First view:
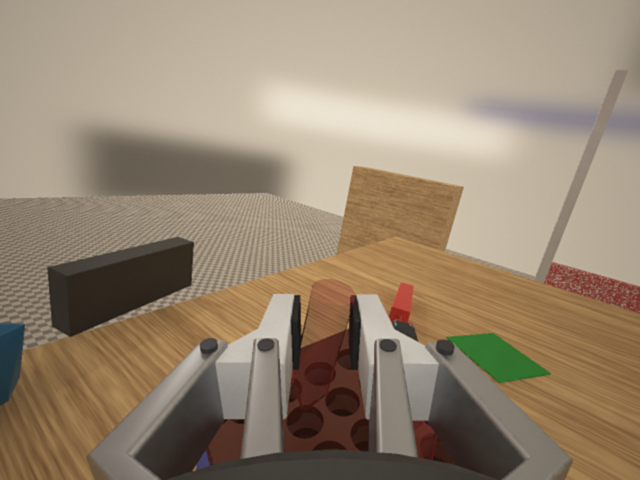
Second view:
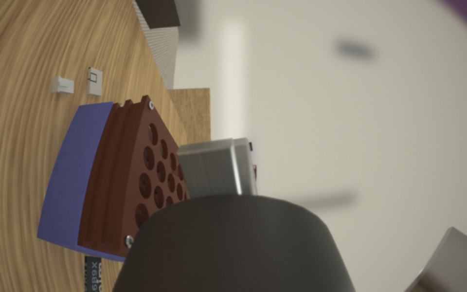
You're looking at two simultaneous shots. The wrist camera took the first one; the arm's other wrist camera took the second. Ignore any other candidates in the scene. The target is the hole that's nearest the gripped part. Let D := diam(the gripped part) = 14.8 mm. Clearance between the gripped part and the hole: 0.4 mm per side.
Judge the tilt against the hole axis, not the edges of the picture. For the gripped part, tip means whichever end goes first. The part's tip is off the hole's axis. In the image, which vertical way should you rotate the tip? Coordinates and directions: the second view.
Down
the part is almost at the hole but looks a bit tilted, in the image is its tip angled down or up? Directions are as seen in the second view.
its tip is angled up.
